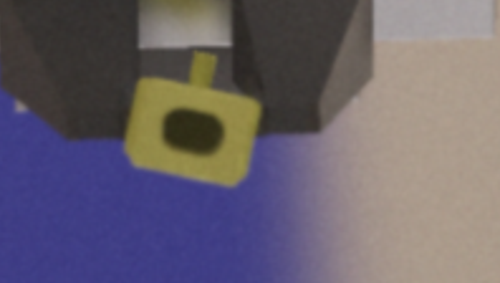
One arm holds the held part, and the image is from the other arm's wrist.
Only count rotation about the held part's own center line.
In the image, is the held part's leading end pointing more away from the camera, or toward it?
toward
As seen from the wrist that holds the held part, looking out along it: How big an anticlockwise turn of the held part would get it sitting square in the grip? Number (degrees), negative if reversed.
-14
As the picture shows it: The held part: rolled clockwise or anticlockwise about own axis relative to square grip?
clockwise
